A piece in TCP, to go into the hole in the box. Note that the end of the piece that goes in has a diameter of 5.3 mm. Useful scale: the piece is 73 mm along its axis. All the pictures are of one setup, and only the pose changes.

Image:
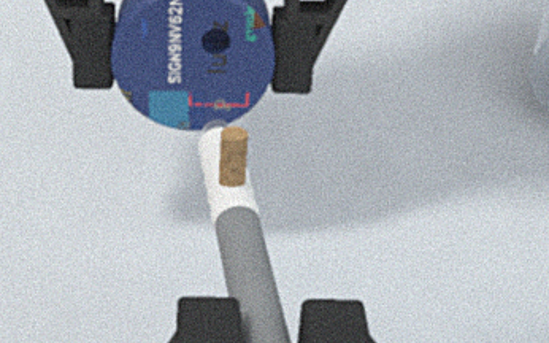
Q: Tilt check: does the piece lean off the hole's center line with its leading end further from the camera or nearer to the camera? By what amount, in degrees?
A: nearer, 1 degree

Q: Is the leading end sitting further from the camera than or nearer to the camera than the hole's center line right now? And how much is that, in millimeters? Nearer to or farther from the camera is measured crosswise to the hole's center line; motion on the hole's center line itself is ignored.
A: further, 3 mm
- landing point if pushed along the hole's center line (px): (214, 55)
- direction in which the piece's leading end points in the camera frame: [-0.11, -0.57, 0.81]

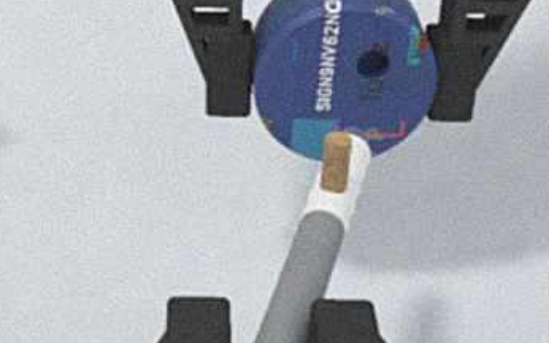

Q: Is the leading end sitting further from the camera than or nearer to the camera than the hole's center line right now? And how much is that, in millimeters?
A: further, 9 mm
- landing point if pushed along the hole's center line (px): (348, 114)
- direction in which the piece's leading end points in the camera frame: [0.30, -0.55, 0.78]

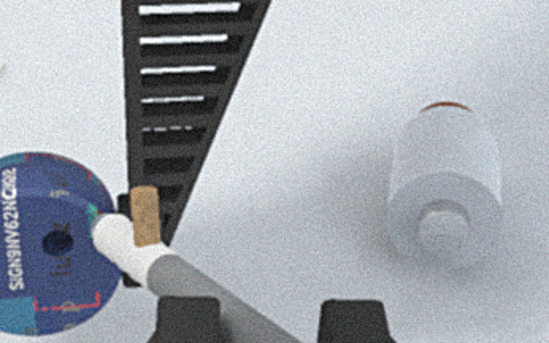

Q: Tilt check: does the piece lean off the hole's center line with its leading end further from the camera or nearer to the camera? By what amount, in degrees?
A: further, 12 degrees

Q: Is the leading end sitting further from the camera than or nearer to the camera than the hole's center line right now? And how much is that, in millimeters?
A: nearer, 5 mm
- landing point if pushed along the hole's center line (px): (101, 216)
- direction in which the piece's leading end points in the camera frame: [-0.45, -0.24, 0.86]

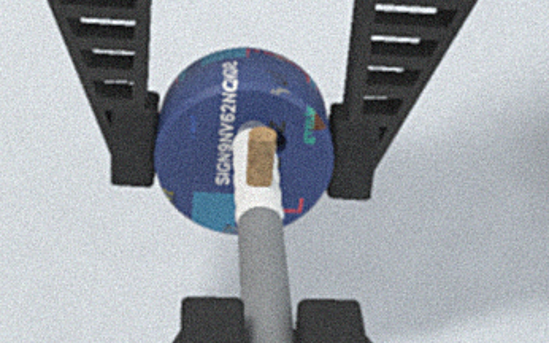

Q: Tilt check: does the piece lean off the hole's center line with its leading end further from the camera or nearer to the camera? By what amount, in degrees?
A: nearer, 2 degrees

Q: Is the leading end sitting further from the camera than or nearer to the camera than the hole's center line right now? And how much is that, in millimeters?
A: nearer, 4 mm
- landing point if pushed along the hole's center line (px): (252, 126)
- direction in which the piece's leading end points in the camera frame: [0.00, -0.57, 0.82]

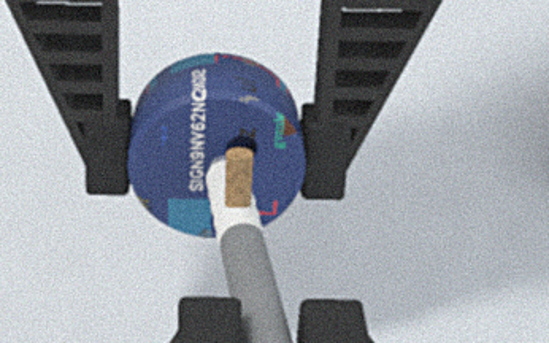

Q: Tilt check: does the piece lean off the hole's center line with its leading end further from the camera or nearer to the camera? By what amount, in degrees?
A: further, 8 degrees

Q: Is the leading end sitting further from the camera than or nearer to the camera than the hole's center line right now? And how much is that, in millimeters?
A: further, 2 mm
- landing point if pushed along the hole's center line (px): (223, 158)
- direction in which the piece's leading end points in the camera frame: [-0.08, -0.45, 0.89]

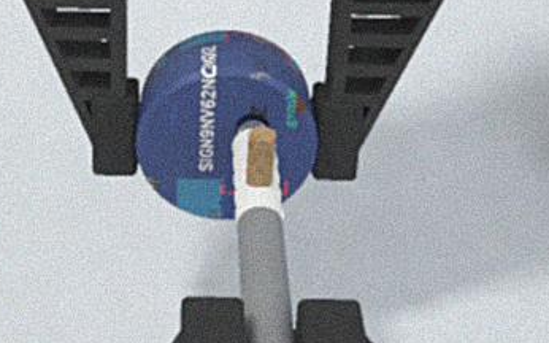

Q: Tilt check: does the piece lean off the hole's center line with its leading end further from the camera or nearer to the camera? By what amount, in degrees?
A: 0 degrees

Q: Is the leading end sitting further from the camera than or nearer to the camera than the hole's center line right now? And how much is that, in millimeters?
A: 0 mm
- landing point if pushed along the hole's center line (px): (252, 127)
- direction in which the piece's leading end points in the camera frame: [0.00, -0.57, 0.82]
